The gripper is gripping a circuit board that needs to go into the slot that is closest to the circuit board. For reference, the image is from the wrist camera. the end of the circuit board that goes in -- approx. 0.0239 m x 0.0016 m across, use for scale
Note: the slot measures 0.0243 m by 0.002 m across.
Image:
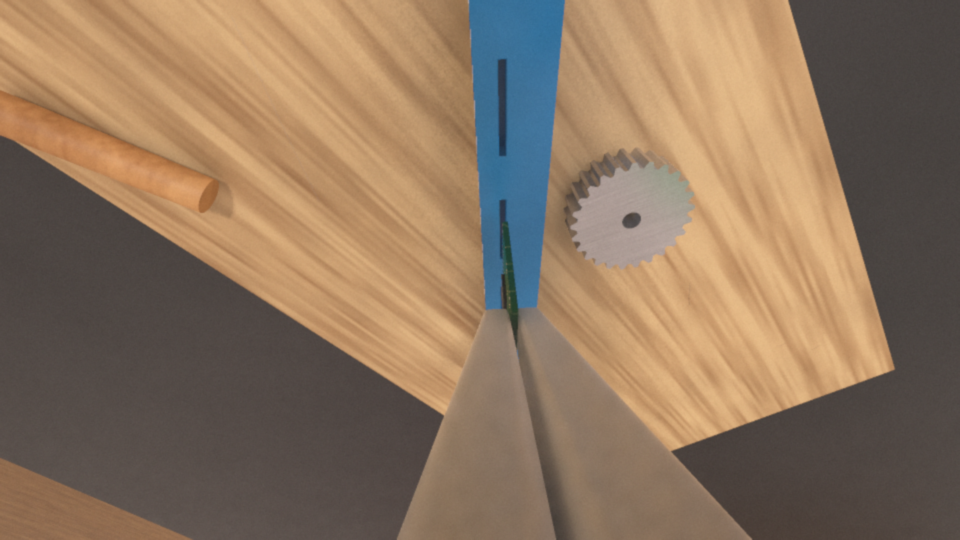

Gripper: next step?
It's lined up and straight, so guide it straight in.
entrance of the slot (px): (503, 231)
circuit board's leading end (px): (505, 252)
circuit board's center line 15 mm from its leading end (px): (508, 289)
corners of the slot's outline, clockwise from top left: (499, 200), (506, 199), (506, 258), (500, 259)
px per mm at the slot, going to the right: 3.1
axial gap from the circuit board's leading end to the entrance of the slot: 10.1 mm
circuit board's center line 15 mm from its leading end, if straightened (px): (508, 289)
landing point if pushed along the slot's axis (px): (503, 231)
